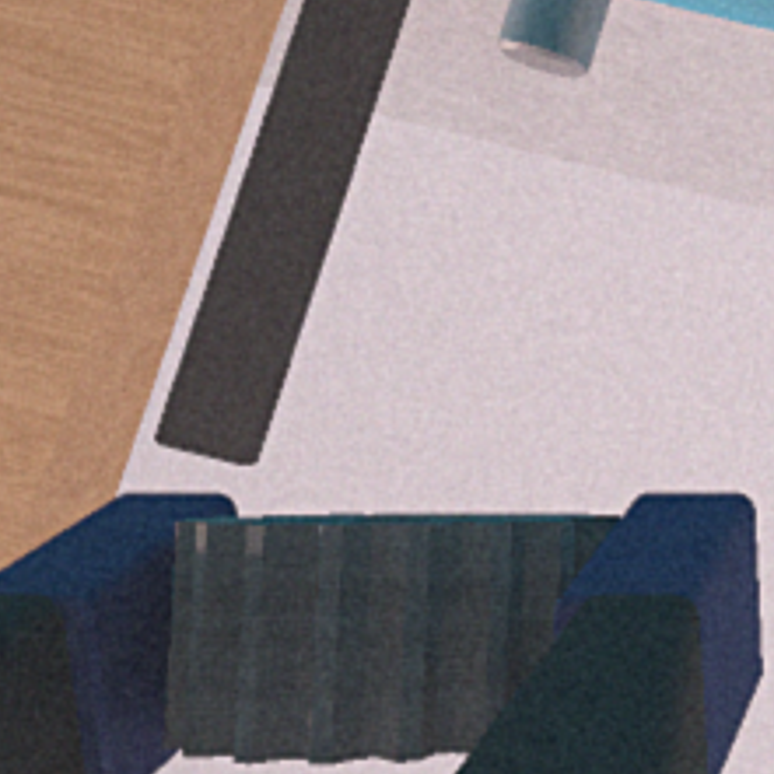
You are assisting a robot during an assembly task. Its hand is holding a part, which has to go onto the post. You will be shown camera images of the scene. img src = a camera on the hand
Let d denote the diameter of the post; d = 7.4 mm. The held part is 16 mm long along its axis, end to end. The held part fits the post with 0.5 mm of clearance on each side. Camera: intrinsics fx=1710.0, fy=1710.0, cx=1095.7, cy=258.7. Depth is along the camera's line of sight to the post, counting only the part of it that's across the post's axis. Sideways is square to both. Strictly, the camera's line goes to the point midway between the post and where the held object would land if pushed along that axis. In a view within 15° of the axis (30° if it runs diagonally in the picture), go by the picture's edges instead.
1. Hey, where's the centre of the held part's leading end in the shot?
(411, 517)

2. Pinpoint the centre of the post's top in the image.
(541, 63)

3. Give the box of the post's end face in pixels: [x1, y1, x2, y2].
[500, 48, 581, 78]

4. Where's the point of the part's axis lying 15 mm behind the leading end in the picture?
(402, 718)

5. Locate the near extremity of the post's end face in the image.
(543, 55)

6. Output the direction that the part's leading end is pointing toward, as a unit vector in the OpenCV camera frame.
[0.00, -0.99, 0.12]

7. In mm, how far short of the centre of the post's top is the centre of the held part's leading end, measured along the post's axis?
36.9 mm

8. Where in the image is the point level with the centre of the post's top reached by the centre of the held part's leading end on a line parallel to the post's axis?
(552, 67)

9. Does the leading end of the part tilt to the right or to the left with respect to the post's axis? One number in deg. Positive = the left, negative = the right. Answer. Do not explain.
+14

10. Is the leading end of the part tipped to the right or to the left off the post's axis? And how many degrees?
Left, 14°

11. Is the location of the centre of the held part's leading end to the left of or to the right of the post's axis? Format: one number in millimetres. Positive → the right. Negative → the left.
+0.9

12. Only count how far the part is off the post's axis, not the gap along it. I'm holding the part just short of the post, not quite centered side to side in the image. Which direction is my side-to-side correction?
Leftward.

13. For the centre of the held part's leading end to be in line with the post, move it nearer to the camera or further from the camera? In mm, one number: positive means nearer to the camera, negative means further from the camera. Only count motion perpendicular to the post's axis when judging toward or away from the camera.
+0.2
